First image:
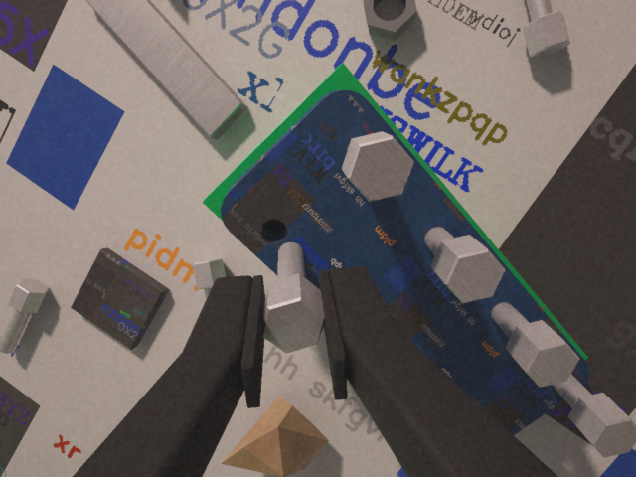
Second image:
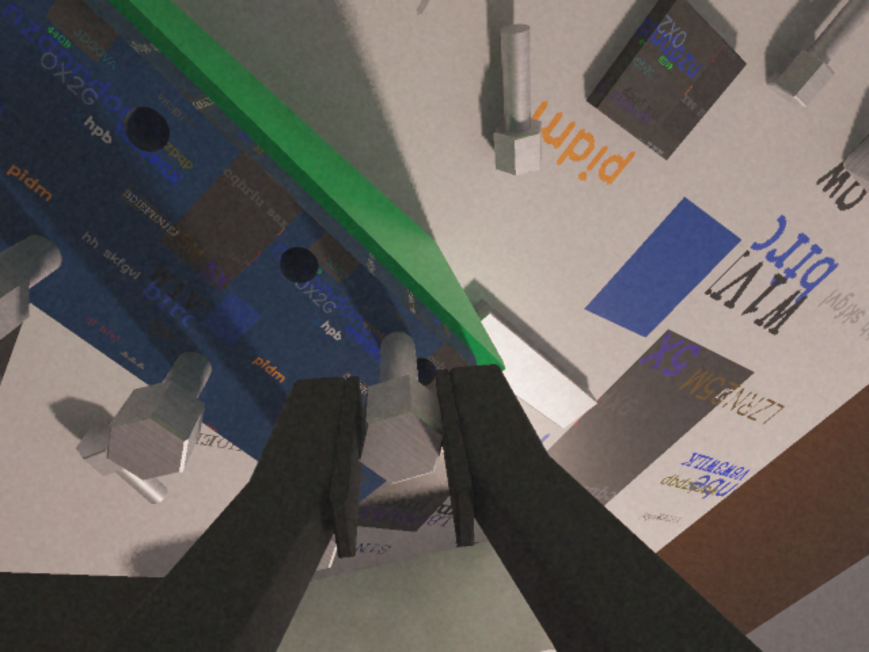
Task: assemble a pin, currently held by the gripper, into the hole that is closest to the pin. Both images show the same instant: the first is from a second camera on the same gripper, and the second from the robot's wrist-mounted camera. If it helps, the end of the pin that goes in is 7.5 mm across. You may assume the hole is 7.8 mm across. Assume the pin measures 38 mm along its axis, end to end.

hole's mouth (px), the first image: (274, 231)
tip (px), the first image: (290, 253)
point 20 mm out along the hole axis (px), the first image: (271, 257)
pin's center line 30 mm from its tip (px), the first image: (292, 307)
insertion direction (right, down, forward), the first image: [-0.06, -0.33, 0.94]
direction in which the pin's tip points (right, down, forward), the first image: [-0.07, -0.39, 0.92]
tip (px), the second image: (397, 347)
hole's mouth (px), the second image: (419, 372)
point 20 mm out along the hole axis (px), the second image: (425, 425)
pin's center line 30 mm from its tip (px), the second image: (400, 421)
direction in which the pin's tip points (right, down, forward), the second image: [-0.07, -0.39, 0.92]
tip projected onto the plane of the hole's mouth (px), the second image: (397, 346)
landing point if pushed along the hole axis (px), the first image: (290, 253)
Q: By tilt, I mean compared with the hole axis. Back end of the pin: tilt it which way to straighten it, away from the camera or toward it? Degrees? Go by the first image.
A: Toward the camera, 4°
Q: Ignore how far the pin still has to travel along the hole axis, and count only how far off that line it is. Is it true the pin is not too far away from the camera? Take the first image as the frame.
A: No
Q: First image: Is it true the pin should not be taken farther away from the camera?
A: Yes
